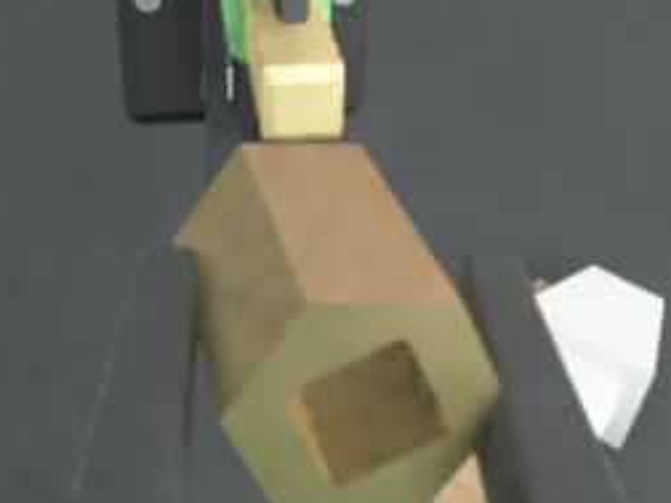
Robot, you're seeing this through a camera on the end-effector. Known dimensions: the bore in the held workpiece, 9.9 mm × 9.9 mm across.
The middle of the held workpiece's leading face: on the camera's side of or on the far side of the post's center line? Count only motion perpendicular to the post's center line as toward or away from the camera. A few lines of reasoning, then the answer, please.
Leading end at (290, 236), post at (304, 108)
Gap along the axis ≈ 31.4 mm
Pushed straight on, it lands at (260, 91)
Its miss has a component of 26.8 px towards the camera
Scale that way ≈ 7.77 px/mm
Offset = 26.8 / 7.77 = 3.4 mm
Answer: camera's side

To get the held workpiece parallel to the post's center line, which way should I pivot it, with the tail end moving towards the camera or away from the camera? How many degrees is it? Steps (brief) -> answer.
If it were straight, the held workpiece would be seen about 33° from end-on
It's seen about 30° from end-on
Its tail end leans 33 - 30 = 3° towards the camera, so its leading end points away from the camera
Answer: away, 3°

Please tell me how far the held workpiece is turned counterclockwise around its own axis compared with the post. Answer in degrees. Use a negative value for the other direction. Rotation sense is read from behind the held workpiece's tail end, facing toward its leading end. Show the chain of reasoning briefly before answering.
Across its leading end, its midline runs from (200, 282) to (381, 190)
Matched to the post, that would run from (189, 246) to (388, 227)
So it's rolled about 25° counterclockwise
Answer: 25

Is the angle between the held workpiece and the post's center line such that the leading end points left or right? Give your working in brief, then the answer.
Leading end at (290, 236)
20 mm back along its center line: (340, 352)
If it were straight, that would be at (317, 371)
The difference has a component of 27.0 px right
At about 12.72 px/mm, that's 27.0 / 12.72 = 2.1 mm
Its tail end leans asin(2.1 / 20) = 6° that way, so its leading end points left
Answer: left

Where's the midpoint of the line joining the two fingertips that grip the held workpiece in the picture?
(326, 300)

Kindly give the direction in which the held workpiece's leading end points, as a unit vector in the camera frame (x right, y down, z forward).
[-0.17, -0.48, 0.86]

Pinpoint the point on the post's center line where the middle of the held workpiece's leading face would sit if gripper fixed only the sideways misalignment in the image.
(343, 255)

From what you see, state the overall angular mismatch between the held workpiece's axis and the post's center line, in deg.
7°
